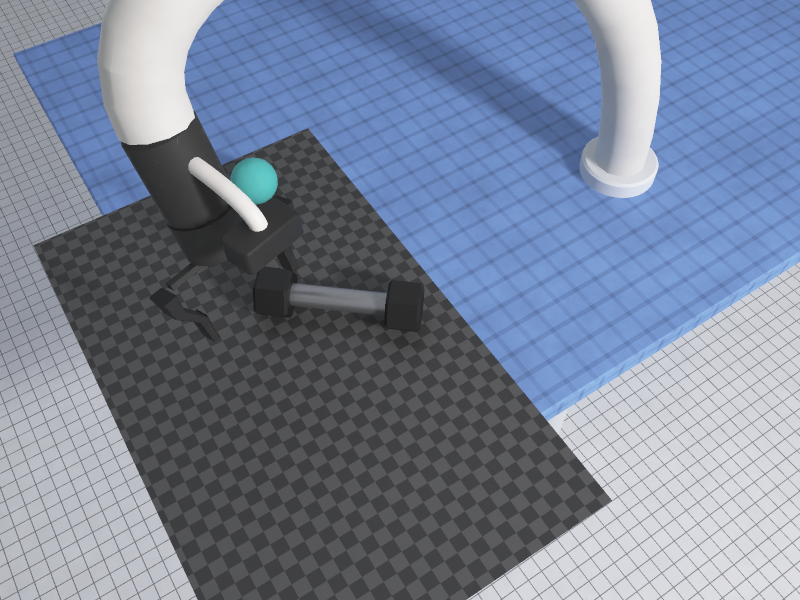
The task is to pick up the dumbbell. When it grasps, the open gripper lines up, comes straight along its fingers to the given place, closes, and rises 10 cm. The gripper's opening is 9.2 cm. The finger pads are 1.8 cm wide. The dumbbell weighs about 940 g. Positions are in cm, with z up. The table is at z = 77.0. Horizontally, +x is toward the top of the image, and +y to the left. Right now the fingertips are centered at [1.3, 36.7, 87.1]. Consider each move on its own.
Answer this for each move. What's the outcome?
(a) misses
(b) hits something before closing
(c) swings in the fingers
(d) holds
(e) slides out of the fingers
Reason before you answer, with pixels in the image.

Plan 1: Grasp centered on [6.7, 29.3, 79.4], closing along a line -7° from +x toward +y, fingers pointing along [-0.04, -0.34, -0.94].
Open fingertips: [333, 337] and [348, 265]
Their height above the table: 2.4 cm
Way in: clear.
The fingers overlap it by 1.7 cm from their tips.
Width at the pads: 2.3 cm
Once gripped, the pads press on it head-on.
Weight: about 940 g
Center of mass: [339, 299]
The pads can hold that.
Answer: d

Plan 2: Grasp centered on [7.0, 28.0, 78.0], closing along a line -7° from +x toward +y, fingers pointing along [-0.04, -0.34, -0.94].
Open fingertips: [348, 342] and [362, 270]
Their height above the table: 1.0 cm
Way in: clear.
The fingers overlap it by 3.1 cm from their tips.
Width at the pads: 2.3 cm
Once gripped, the pads press on it head-on.
Weight: about 940 g
Center of mass: [339, 299]
The pads can hold that.
Answer: d

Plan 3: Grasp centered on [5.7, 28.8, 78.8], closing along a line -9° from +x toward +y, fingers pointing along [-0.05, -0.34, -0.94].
Open fingertips: [337, 349] and [354, 276]
Their height above the table: 1.8 cm
Way in: clear.
The fingers overlap it by 2.3 cm from their tips.
Width at the pads: 2.4 cm
Once gripped, the pads press on it head-on.
Weight: about 940 g
Center of mass: [339, 299]
The pads can hold that.
Answer: d

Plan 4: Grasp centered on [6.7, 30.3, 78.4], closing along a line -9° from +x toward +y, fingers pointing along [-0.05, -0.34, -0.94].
Open fingertips: [323, 342] and [341, 270]
Their height above the table: 1.4 cm
Way in: clear.
The fingers overlap it by 2.7 cm from their tips.
Width at the pads: 2.4 cm
Once gripped, the pads press on it head-on.
Weight: about 940 g
Center of mass: [339, 299]
The pads can hold that.
Answer: d

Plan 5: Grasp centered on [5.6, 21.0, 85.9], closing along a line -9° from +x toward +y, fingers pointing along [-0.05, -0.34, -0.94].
Open fingertips: [416, 310] and [429, 234]
Their height above the table: 8.9 cm
Way in: clear.
Between the pads: nothing. They close 13.3 cm to the side of it.
Answer: a

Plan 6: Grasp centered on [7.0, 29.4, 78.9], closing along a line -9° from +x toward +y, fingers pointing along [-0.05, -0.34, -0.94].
Open fingertips: [332, 337] and [349, 265]
Their height above the table: 1.9 cm
Way in: clear.
The fingers overlap it by 2.1 cm from their tips.
Width at the pads: 2.4 cm
Once gripped, the pads press on it head-on.
Weight: about 940 g
Center of mass: [339, 299]
The pads can hold that.
Answer: d
